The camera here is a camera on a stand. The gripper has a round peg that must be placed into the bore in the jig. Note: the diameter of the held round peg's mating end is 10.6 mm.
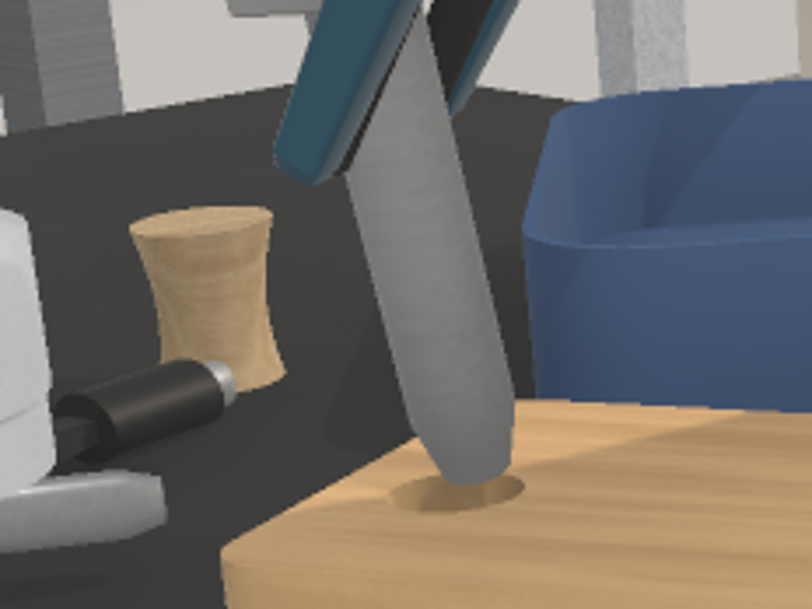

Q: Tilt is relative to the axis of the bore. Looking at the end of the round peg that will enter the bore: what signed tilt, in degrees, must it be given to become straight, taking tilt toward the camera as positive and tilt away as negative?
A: 12°
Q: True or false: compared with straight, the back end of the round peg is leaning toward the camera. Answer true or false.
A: true
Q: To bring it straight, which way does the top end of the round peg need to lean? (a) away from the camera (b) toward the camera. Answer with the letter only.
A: a
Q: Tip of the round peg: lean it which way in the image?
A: Left
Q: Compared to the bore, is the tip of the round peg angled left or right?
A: Right.
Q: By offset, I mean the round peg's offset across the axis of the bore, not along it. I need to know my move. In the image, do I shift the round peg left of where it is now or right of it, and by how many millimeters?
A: Left of it, 2 mm
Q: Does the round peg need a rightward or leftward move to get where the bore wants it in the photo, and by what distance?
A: Leftward, 2 mm
